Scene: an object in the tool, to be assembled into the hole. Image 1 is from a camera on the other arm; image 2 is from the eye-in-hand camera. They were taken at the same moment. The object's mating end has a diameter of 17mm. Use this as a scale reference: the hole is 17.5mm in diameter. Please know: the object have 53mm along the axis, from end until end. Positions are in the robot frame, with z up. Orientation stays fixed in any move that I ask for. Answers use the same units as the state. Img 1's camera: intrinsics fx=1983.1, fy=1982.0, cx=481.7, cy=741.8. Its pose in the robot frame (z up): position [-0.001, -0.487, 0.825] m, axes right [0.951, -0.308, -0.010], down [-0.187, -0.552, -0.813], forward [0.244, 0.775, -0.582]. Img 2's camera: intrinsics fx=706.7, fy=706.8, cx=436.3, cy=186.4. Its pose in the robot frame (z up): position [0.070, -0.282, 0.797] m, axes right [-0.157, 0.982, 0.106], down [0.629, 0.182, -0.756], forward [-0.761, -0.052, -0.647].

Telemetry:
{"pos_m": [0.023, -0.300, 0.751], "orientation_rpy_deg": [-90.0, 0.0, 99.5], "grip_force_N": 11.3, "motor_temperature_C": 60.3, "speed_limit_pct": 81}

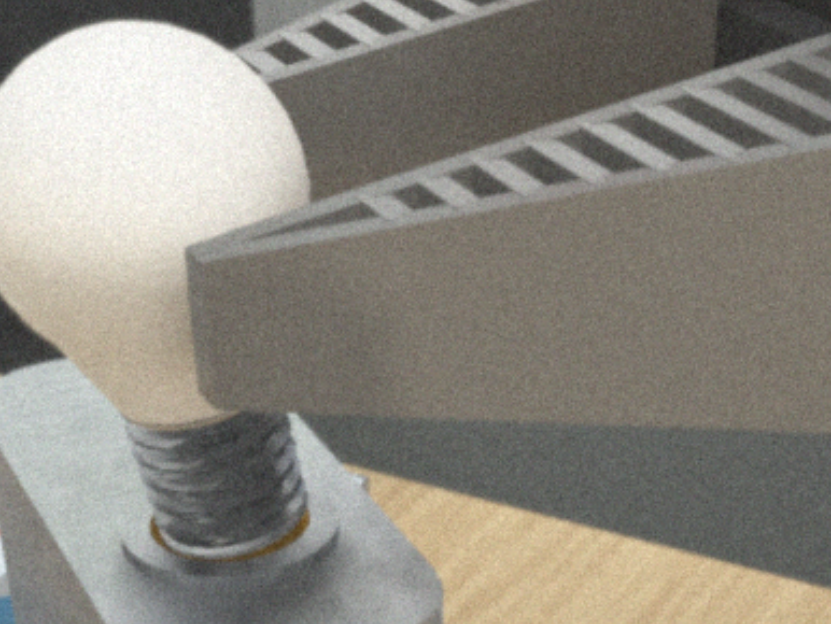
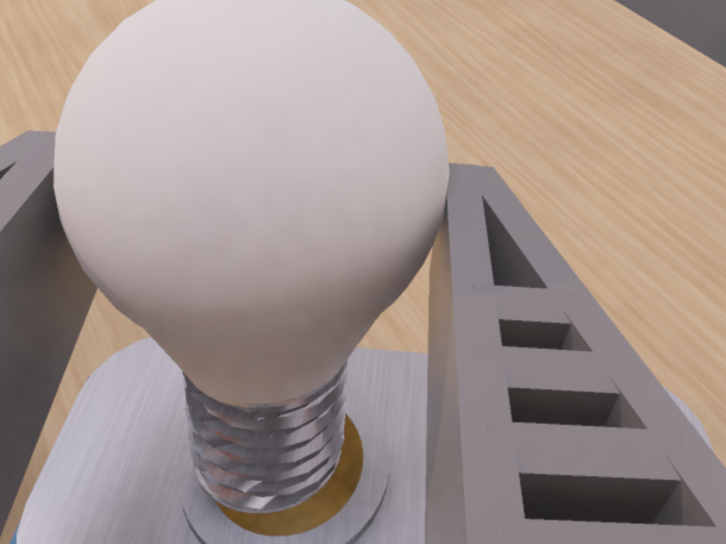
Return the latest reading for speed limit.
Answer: 81%
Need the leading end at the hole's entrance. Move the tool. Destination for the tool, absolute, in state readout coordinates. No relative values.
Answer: [0.023, -0.298, 0.750]
